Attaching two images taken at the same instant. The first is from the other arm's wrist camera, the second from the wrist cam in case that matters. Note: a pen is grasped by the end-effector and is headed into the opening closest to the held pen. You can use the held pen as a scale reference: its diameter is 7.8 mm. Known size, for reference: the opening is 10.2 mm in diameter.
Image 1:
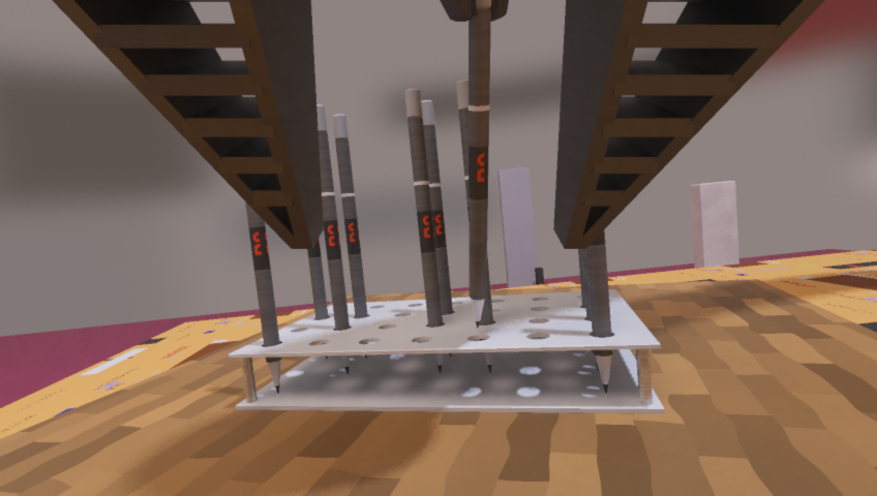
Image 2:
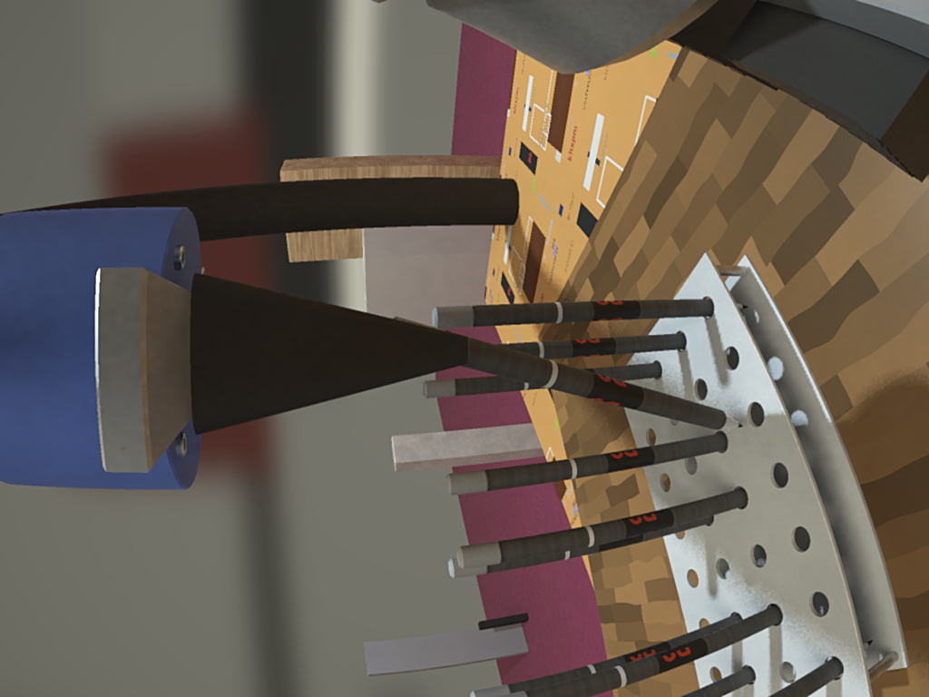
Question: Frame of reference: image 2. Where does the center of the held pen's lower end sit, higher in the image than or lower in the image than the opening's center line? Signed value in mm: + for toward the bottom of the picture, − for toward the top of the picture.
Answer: 3.5
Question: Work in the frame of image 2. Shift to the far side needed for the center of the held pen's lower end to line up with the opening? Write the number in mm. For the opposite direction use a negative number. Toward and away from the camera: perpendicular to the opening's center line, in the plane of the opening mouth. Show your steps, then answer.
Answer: Image 2: leading end at (742, 426), opening at (755, 414)
Image 1: leading end at (477, 327), opening at (478, 337)
Let g be the gap along the axis, d the offset away from image 2's camera, and s the offset downward in image 2
s ≈ 3.5 mm
In image 2 it looks 6.4 mm out along the axis: 0.71 g + 0.7 d - 0.01 s = 6.4
In image 1 it looks 4.6 mm out along the axis: 0.96 g + 0.24 d + 0.13 s = 4.6
Solving: g = 2.7 mm, d = 6.4 mm
=> -6.4
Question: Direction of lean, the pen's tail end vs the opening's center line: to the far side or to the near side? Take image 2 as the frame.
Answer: near side
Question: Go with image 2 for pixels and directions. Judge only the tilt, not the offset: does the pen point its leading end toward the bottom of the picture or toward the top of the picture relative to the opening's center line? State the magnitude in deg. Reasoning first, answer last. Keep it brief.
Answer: Leading end at (742, 426)
50 mm back along its center line: (663, 405)
If it were straight, that would be at (641, 444)
The difference has a component of 34.7 px toward the top of the picture
At about 2.88 px/mm, that's 34.7 / 2.88 = 12.0 mm
Its tail end leans asin(12.0 / 50) = 14° that way, so its leading end points toward the bottom of the picture
=> down, 14 degrees
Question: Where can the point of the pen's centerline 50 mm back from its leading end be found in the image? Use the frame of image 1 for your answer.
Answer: (478, 228)
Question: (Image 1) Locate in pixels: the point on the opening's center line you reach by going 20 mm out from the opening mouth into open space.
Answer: (474, 294)
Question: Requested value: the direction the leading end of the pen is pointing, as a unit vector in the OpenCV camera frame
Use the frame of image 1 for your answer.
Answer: [0.03, 0.91, 0.42]
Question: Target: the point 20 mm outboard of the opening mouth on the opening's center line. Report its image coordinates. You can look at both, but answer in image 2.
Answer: (719, 421)
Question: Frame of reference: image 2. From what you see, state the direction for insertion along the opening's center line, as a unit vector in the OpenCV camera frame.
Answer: [0.98, -0.06, 0.20]
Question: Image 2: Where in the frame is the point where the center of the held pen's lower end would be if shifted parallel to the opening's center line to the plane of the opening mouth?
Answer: (746, 425)
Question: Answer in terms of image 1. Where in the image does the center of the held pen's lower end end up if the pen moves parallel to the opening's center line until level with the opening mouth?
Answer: (478, 333)
